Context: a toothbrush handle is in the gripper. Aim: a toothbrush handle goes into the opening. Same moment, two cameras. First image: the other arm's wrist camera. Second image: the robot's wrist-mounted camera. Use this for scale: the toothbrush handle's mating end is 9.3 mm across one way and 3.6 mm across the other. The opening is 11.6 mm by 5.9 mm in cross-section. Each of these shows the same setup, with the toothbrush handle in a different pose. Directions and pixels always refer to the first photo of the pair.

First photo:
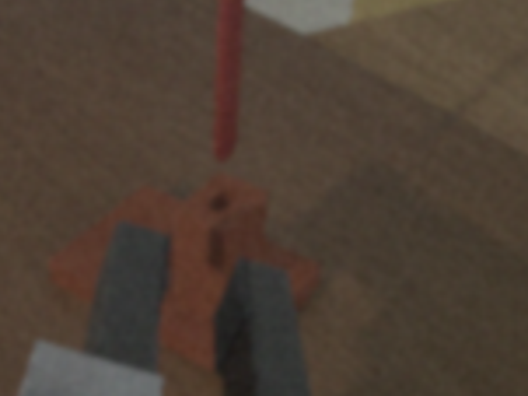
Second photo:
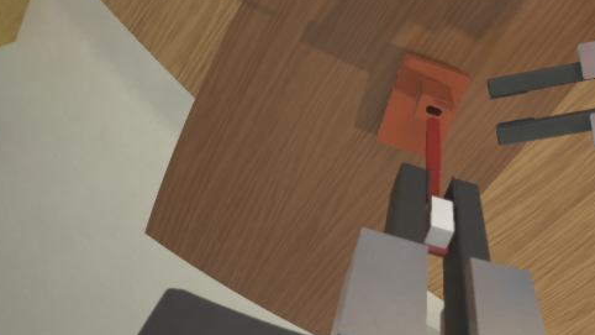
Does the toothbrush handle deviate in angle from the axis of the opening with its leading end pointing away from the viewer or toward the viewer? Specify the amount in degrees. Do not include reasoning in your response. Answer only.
0°
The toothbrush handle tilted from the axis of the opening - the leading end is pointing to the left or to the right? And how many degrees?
0°
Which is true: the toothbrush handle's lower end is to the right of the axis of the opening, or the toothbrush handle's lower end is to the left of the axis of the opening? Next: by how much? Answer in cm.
0.00 cm
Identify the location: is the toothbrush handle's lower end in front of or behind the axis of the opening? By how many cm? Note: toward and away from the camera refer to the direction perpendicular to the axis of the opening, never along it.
0.00 cm
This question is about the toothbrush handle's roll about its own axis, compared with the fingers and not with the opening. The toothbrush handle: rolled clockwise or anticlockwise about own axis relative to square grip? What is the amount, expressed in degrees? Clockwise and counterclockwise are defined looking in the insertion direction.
0°
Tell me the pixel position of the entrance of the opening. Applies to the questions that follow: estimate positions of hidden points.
(222, 200)
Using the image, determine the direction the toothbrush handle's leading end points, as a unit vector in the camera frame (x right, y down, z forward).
[-0.02, 0.84, 0.54]
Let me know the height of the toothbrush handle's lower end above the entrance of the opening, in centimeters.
1.52

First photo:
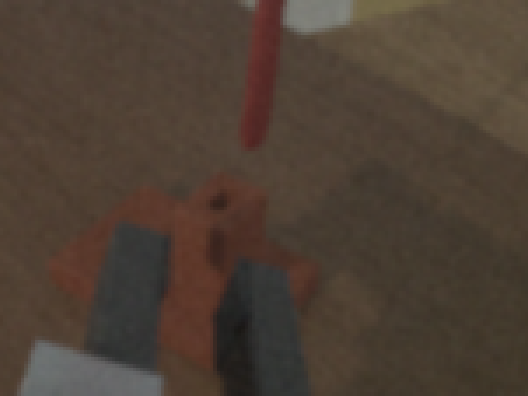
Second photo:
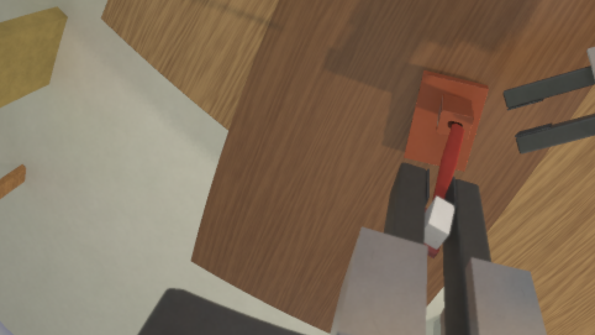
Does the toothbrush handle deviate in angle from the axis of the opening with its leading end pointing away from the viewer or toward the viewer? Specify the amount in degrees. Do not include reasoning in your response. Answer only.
5° toward
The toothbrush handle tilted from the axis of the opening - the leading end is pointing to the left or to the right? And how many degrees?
3° left
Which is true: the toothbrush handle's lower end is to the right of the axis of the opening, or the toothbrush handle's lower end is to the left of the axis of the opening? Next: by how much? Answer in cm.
0.75 cm right
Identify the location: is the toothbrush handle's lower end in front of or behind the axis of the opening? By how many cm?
0.51 cm in front
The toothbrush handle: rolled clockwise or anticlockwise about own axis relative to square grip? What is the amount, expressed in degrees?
11° clockwise
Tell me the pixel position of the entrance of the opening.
(222, 200)
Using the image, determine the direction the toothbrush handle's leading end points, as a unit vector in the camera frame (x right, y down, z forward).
[-0.08, 0.88, 0.46]
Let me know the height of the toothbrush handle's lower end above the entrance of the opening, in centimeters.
2.29

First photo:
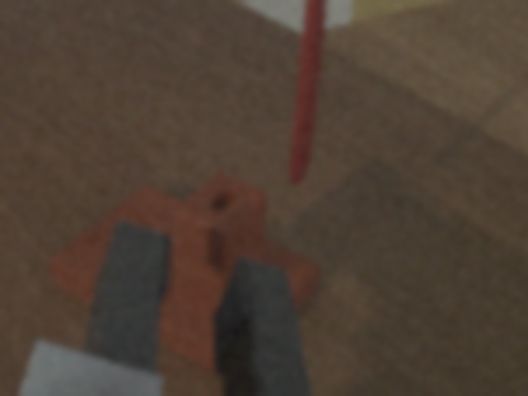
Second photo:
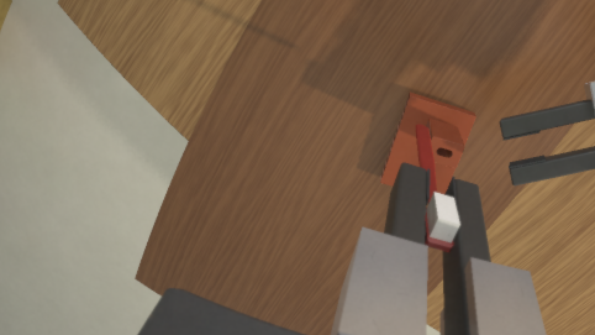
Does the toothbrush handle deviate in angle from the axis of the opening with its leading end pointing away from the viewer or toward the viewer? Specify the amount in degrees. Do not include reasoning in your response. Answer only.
0°
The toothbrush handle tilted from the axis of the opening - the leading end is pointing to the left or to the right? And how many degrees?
0°
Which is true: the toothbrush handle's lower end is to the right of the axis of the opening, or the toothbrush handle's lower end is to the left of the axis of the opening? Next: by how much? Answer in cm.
2.21 cm right
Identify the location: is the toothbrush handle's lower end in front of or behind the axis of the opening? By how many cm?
1.20 cm behind
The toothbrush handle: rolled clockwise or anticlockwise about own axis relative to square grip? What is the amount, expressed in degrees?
2° clockwise
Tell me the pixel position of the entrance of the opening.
(222, 200)
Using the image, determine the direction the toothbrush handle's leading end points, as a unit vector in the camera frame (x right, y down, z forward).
[-0.02, 0.84, 0.54]
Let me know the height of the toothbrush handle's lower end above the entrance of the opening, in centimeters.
0.05

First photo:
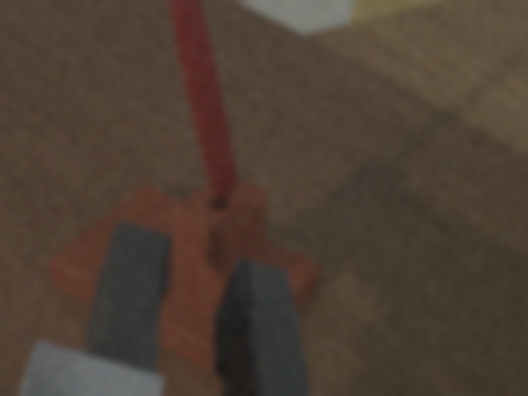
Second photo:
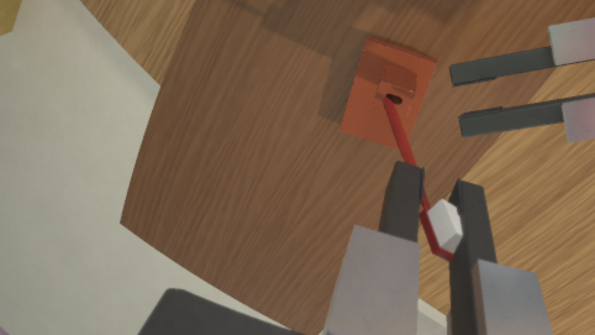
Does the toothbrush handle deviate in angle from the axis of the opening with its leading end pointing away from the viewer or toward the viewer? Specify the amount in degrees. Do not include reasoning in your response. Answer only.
14° away
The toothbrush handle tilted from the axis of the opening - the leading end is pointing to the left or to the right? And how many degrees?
10° right
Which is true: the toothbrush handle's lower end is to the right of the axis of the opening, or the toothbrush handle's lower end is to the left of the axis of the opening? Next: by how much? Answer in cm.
0.07 cm right
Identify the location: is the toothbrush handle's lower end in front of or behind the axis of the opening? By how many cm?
0.40 cm behind
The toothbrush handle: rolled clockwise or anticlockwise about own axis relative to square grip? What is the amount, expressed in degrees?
25° clockwise
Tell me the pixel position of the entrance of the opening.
(222, 200)
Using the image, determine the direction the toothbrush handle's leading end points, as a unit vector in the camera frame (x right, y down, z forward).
[0.17, 0.69, 0.71]
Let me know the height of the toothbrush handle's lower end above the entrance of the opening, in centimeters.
0.09

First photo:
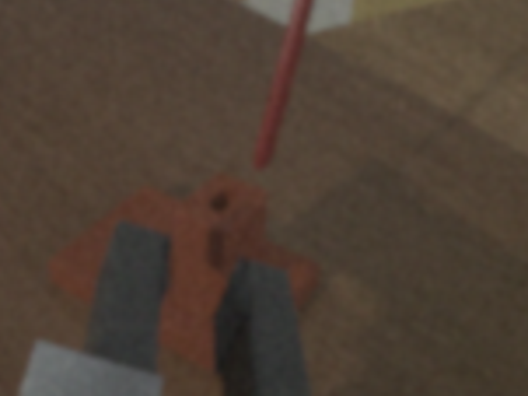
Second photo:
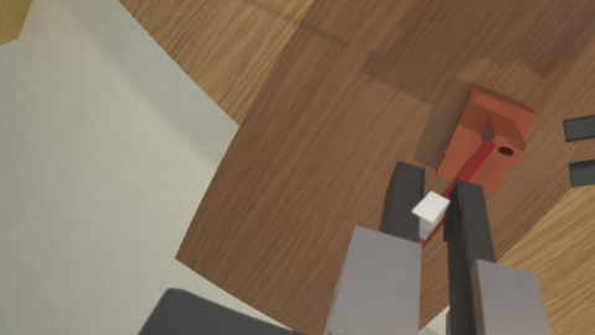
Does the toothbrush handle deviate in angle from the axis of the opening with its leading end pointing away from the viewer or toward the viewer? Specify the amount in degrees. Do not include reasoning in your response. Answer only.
19° toward
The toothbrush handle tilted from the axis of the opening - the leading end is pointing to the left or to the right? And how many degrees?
11° left
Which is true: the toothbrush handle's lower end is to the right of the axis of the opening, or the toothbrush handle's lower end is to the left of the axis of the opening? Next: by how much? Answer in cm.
1.04 cm right
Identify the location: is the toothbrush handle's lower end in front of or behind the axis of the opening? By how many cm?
0.94 cm behind
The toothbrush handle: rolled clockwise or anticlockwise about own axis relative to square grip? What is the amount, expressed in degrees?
0°
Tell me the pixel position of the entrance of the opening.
(222, 200)
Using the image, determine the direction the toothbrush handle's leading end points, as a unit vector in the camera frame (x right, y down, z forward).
[-0.23, 0.94, 0.24]
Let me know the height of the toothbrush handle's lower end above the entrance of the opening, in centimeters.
0.56
